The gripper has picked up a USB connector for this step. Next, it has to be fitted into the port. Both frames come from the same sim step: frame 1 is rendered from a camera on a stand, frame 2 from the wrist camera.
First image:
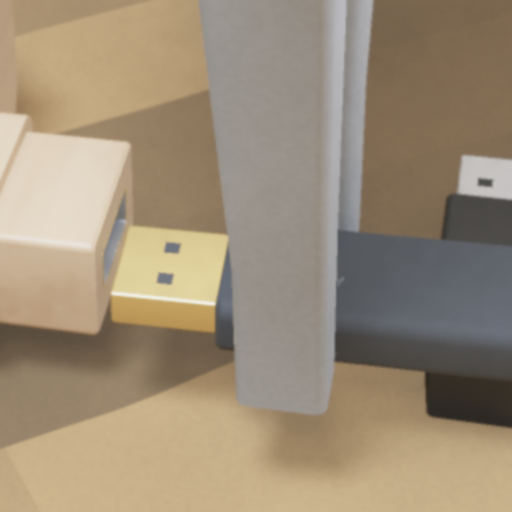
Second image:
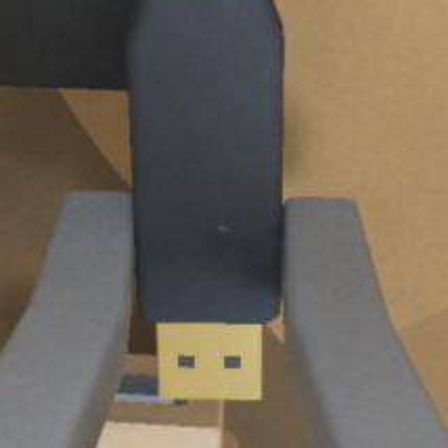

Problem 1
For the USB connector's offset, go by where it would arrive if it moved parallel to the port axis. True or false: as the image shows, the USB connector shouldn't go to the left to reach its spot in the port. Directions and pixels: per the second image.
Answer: False

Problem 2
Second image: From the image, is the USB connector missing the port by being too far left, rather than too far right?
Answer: No

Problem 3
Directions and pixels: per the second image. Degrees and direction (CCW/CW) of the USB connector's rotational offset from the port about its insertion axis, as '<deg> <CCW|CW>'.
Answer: 2 CCW

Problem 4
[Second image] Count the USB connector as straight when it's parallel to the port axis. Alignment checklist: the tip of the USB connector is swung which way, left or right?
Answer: right

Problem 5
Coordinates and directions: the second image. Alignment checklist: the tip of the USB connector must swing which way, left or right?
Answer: left

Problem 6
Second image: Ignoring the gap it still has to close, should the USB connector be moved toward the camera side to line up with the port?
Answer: No

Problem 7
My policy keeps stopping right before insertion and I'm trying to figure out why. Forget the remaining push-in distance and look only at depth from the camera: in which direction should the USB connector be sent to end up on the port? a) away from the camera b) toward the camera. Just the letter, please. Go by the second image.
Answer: a
